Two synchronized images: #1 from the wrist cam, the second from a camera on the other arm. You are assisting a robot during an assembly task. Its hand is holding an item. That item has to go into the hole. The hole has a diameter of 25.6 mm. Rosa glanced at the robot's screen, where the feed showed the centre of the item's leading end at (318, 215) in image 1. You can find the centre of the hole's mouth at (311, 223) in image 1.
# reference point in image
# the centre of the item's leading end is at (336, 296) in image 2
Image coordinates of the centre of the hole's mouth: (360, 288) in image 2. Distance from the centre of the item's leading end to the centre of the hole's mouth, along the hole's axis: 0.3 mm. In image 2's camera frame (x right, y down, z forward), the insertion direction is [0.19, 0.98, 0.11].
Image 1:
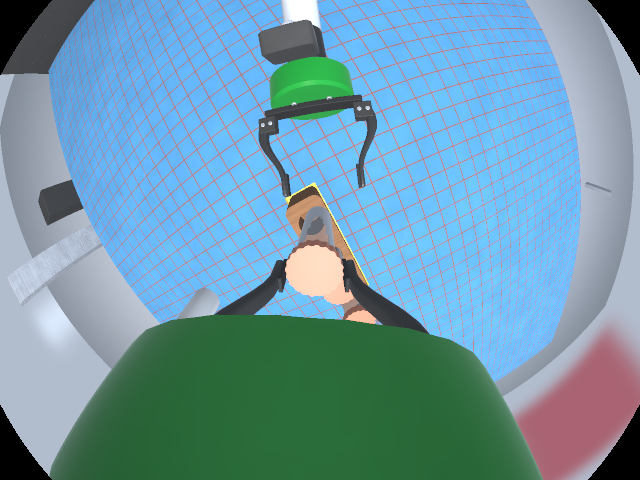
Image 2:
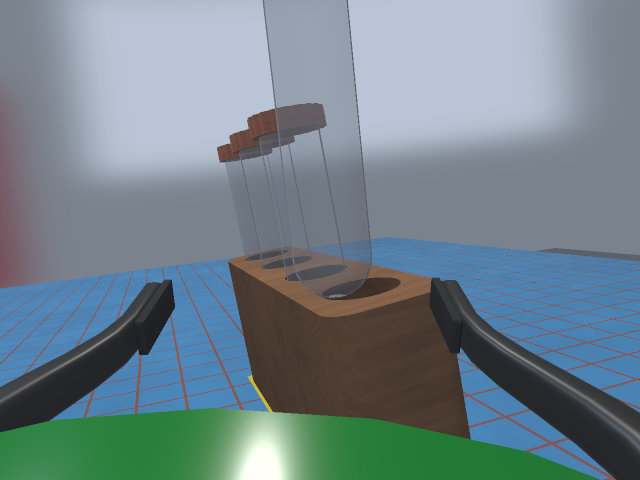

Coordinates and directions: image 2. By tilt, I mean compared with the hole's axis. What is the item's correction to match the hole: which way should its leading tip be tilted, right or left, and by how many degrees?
Right, 5 degrees

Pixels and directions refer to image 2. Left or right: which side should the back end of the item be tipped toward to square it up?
Left

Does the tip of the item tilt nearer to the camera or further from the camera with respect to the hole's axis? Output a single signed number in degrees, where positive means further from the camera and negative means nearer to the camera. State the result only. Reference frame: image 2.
1

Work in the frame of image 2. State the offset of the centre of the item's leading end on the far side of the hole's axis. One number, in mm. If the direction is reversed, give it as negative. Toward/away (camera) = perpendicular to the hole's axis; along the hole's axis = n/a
-6.6
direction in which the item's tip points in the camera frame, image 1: [0.01, -0.35, 0.94]
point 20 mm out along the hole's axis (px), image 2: (349, 226)
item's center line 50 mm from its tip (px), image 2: (318, 131)
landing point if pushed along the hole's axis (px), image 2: (336, 297)
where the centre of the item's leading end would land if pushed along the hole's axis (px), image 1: (318, 215)
